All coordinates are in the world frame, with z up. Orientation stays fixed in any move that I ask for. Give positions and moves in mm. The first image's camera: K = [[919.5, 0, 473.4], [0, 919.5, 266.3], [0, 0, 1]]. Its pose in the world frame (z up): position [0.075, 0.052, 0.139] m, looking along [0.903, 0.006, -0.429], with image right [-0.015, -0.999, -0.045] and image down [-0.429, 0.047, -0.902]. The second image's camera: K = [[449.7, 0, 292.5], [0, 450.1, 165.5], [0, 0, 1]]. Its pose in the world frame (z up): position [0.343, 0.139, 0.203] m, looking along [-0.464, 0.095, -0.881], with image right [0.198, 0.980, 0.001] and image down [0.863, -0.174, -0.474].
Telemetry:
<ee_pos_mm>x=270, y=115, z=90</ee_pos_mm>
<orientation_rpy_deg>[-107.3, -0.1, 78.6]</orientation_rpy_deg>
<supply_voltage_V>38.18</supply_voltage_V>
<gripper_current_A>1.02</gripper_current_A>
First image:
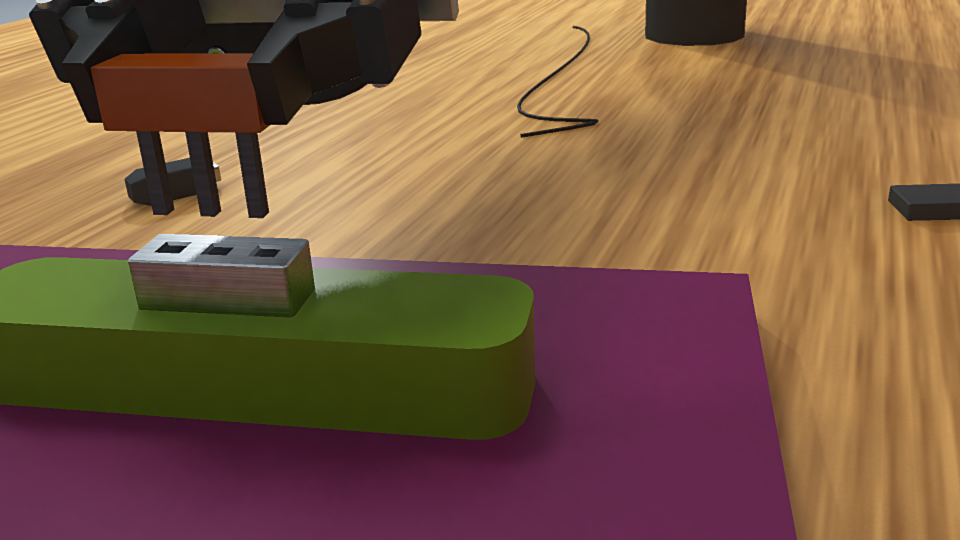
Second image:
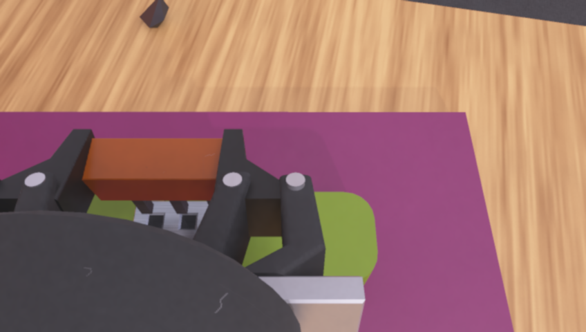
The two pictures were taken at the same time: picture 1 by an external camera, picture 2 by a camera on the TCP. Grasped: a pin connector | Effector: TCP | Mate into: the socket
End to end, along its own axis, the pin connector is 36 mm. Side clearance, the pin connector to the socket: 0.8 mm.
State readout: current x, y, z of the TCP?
x=270, y=115, z=90

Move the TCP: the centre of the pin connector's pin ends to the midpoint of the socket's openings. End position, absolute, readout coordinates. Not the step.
x=271, y=115, z=81
